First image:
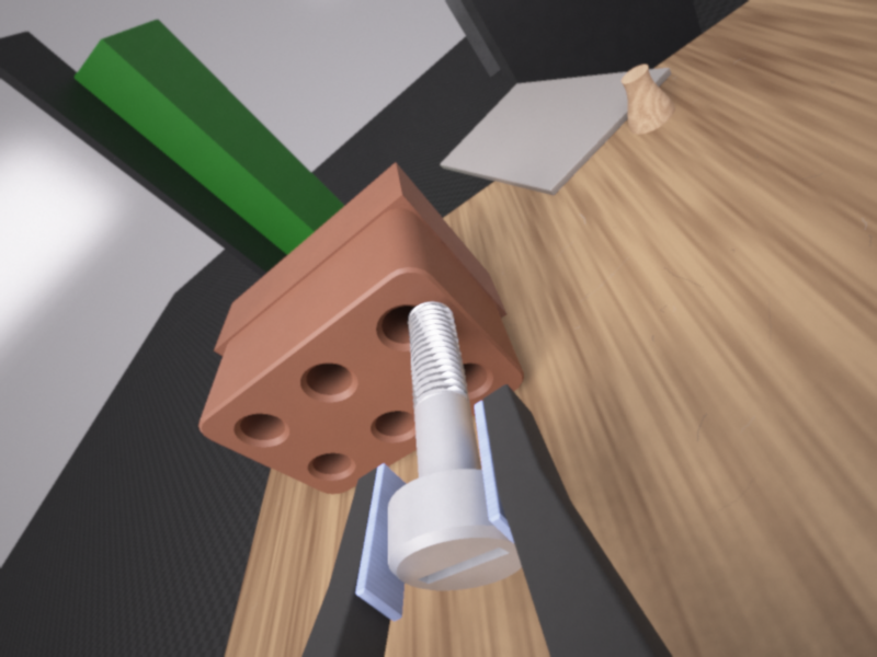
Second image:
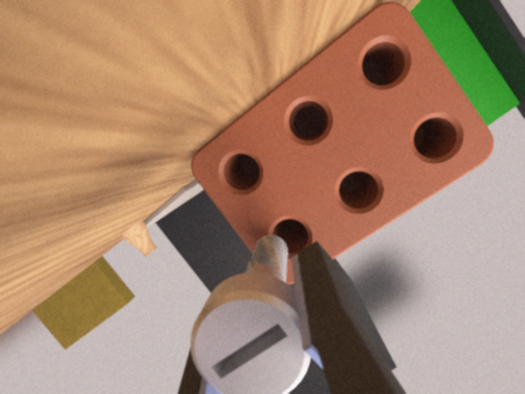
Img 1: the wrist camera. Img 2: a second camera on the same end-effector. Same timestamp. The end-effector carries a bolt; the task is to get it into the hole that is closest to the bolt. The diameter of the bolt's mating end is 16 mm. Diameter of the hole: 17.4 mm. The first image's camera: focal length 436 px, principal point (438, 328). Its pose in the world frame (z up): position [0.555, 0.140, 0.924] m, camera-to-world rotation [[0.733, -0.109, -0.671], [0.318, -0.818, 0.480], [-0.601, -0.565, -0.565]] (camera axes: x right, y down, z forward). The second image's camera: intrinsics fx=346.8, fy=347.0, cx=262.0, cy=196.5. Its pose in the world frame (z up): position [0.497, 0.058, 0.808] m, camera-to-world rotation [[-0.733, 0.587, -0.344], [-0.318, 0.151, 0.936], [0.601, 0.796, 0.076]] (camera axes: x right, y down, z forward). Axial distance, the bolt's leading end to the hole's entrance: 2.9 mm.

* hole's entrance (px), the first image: (406, 328)
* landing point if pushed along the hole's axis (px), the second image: (271, 248)
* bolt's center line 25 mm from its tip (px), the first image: (437, 371)
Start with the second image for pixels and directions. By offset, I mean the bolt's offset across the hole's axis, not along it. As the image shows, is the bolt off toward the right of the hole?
No
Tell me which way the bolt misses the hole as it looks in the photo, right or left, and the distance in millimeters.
Left, 7 millimeters
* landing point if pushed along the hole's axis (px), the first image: (430, 313)
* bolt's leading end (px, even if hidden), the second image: (271, 250)
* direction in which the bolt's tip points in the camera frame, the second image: [0.09, -0.16, 0.98]
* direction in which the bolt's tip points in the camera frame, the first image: [-0.09, -0.66, 0.75]
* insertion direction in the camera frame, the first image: [-0.14, -0.62, 0.77]
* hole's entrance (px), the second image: (289, 237)
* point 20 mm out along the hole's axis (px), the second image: (286, 252)
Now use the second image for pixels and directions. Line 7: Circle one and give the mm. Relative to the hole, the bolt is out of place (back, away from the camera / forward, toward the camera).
Back, away from the camera, 8 mm
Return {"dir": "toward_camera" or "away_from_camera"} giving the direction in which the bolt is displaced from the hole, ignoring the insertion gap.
{"dir": "away_from_camera"}
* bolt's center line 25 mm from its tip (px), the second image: (267, 269)
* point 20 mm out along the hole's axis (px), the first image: (411, 367)
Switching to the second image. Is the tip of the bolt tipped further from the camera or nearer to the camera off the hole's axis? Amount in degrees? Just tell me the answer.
3° further
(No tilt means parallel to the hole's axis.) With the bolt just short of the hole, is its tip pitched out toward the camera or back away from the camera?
Back away from the camera
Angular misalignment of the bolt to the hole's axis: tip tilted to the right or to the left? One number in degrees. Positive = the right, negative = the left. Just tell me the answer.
-2
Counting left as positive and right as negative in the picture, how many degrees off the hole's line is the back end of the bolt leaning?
-2°
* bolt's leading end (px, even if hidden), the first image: (431, 318)
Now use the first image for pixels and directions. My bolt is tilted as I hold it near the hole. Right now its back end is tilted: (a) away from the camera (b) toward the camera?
a
